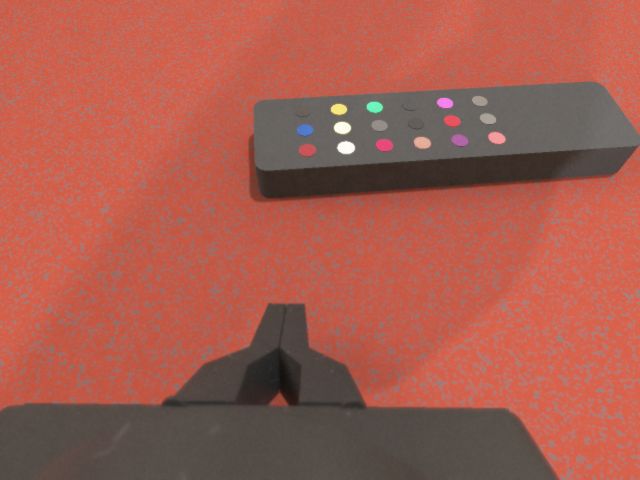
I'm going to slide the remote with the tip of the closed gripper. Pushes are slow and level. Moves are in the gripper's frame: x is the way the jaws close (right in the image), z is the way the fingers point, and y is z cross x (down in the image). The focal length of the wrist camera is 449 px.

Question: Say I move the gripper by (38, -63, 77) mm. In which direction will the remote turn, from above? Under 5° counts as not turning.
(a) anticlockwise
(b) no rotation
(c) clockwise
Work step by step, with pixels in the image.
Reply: The push goes from (286, 323) to (382, 119).
In the image, it goes mostly up.
The center of mass is at (438, 137). Projected to the push's height, it's at (440, 130).
The push's line passes left of the center of mass.
Pushing up, left of the center of mass, turns it clockwise.
Answer: c
